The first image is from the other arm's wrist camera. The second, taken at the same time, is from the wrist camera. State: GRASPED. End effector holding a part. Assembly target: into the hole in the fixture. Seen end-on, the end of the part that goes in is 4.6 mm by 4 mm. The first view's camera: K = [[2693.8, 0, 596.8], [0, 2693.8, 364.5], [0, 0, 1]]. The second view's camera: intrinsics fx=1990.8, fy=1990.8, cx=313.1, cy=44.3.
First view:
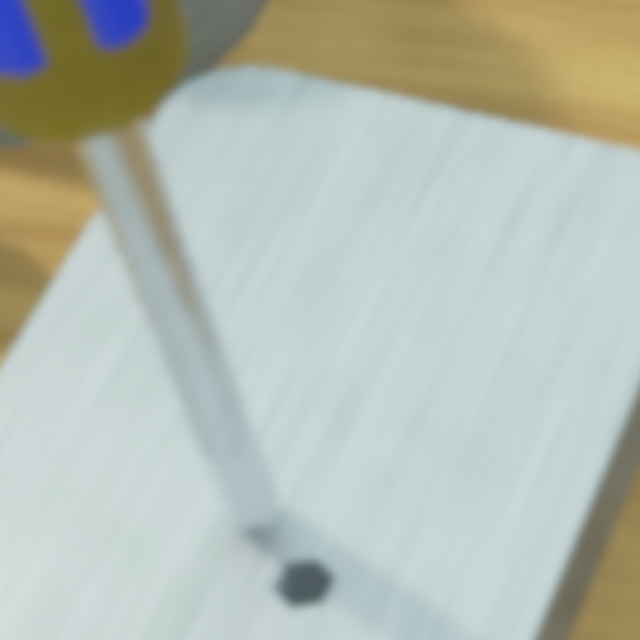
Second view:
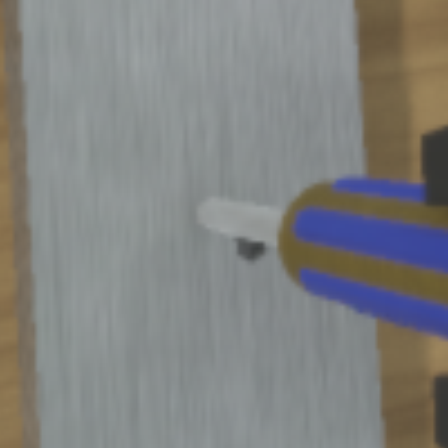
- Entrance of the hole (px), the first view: [303, 583]
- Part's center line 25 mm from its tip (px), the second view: [264, 224]
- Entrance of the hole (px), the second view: [251, 244]
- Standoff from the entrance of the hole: 1.3 mm

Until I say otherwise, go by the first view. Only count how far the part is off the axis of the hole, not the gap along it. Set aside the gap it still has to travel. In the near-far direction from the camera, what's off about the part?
It's too far from the camera.

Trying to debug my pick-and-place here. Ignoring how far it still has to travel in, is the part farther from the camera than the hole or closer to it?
Farther

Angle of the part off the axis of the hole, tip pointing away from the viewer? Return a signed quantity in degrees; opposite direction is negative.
+4

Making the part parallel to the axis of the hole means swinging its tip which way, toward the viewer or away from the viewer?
Toward
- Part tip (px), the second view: [211, 213]
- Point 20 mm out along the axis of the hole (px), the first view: [274, 416]
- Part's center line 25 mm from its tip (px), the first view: [179, 316]
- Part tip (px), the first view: [251, 507]

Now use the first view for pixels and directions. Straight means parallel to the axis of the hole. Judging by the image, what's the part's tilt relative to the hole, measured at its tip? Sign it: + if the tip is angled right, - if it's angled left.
5°

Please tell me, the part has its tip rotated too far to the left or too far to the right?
Too far to the right.
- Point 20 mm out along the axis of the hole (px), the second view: [301, 238]
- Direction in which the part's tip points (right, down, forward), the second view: [-0.32, 0.02, 0.95]
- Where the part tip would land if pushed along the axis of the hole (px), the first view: [253, 517]
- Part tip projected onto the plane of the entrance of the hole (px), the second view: [208, 214]

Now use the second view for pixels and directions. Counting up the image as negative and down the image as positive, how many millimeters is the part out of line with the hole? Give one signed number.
-5.1 mm

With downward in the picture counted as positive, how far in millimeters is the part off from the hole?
-5.1 mm
